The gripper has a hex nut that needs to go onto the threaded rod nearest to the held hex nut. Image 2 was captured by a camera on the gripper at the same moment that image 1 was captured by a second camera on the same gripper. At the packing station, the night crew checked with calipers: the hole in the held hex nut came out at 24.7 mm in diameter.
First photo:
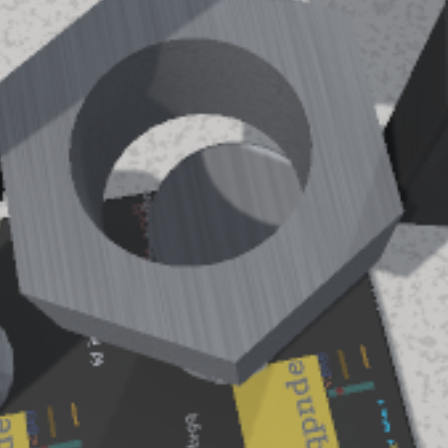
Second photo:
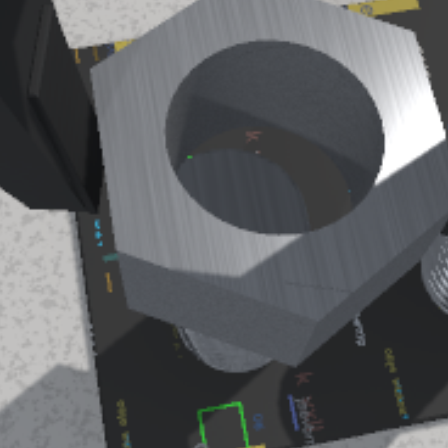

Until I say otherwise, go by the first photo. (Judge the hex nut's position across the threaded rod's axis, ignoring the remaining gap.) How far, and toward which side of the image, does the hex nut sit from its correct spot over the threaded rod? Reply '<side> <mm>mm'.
left 4.8mm

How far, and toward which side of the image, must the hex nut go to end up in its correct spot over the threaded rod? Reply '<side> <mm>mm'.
right 4.8mm

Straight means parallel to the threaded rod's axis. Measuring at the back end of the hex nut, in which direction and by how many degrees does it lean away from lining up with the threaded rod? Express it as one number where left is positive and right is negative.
+4°

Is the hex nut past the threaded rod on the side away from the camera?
No

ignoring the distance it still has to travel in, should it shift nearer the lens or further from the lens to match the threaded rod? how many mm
further from the lens, 0.7 mm

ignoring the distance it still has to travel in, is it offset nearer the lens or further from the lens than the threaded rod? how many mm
nearer the lens, 0.7 mm

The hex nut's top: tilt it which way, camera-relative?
Away from the camera.

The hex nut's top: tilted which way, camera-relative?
Toward the camera.
